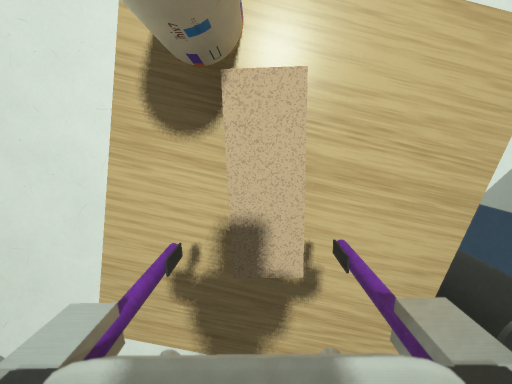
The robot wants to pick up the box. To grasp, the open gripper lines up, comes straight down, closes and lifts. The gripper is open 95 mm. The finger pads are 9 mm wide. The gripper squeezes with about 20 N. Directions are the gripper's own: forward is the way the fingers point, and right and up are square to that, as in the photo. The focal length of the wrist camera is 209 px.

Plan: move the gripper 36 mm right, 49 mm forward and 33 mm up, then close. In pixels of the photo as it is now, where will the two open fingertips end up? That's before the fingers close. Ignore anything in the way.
[242, 183] and [359, 179]

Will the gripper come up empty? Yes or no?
Yes
